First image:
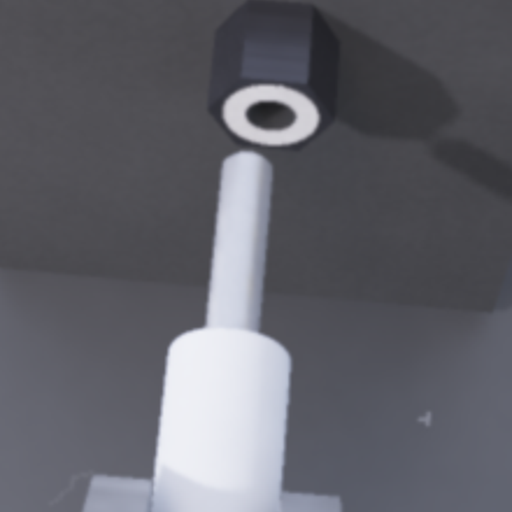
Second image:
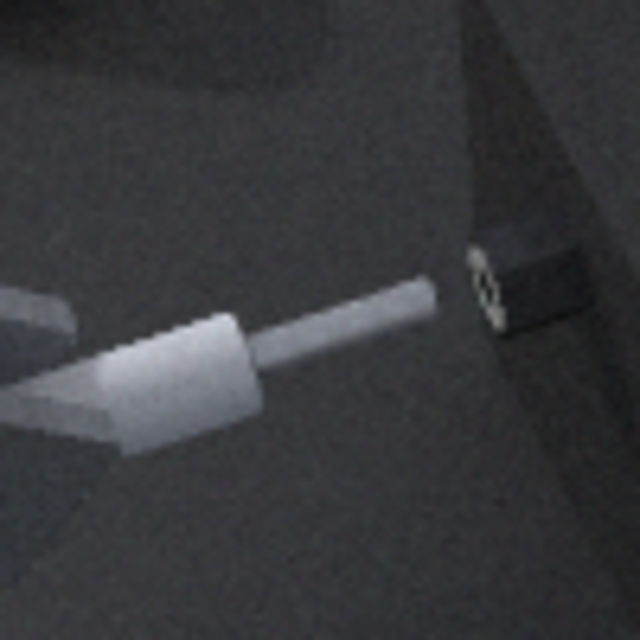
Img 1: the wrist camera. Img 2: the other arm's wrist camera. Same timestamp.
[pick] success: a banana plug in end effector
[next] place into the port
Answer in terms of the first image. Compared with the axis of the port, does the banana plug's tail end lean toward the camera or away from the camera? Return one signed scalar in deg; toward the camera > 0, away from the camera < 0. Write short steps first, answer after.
If it were straight, the banana plug would be seen about 55° from end-on
It's seen about 55° from end-on
Its tail end leans 55 - 55 = 0°
Final answer: 0

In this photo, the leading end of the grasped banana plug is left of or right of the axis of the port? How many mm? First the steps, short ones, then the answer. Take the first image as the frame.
Tip at [248, 162], port at [270, 115]
Gap along the axis ≈ 4.2 mm
Pushed straight in, it lands at [252, 120]
Its miss has a component of 17.9 px left
Scale that way ≈ 12.24 px/mm
Offset = 17.9 / 12.24 = 1.5 mm
Final answer: 1.5 mm left

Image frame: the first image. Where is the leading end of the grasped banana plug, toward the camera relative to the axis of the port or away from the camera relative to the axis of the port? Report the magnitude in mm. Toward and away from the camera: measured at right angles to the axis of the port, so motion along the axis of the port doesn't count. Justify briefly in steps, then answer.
The first image: tip at [248, 162], port at [270, 115]
The second image: tip at [437, 297], port at [487, 287]
Let g be the gap along the axis, d the offset away from the first image's camera, and s the offset to the right in the first image
s ≈ -1.5 mm
In the first image it looks 3.9 mm out along the axis: 0.8 g + 0.6 d = 3.9
In the second image it looks -0.6 mm across the axis (down is positive): 0.63 d + 0.78 s = -0.6
Solving: g = 4.2 mm, d = 0.9 mm
Final answer: 0.9 mm away

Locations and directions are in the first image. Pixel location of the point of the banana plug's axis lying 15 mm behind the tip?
[233, 323]

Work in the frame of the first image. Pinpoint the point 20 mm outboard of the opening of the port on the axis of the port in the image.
[251, 327]

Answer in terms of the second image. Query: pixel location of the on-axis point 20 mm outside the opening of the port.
[273, 358]

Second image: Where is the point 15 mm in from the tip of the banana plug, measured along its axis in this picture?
[278, 351]

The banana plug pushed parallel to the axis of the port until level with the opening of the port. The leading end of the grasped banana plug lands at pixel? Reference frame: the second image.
[481, 282]
